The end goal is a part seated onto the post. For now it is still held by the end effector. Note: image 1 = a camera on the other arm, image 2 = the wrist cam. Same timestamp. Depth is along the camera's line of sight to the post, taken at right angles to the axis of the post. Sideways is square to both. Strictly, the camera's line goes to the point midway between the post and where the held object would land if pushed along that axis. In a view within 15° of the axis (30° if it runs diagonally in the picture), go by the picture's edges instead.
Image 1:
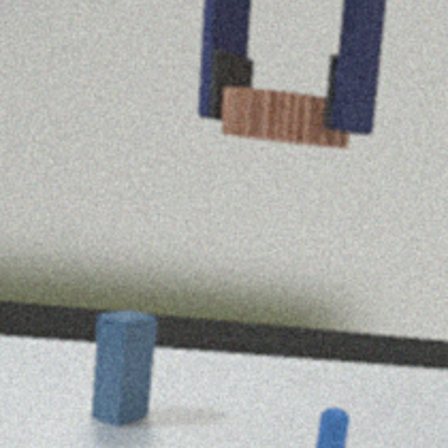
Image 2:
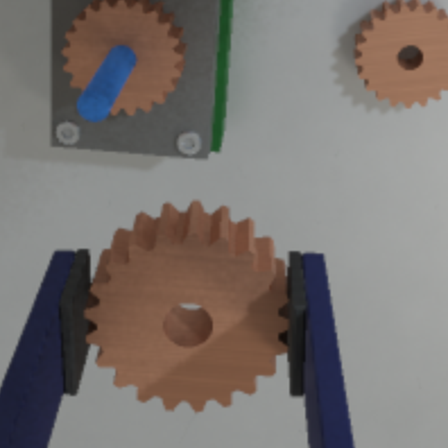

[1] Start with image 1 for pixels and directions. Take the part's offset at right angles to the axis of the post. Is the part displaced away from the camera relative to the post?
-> Yes
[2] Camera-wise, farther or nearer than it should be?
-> Farther
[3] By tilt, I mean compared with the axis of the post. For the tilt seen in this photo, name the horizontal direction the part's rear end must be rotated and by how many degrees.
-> Right, 2.6°
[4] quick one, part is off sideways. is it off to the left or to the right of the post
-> to the left
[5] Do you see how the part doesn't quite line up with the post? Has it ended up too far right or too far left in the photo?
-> It's ended up too far left.
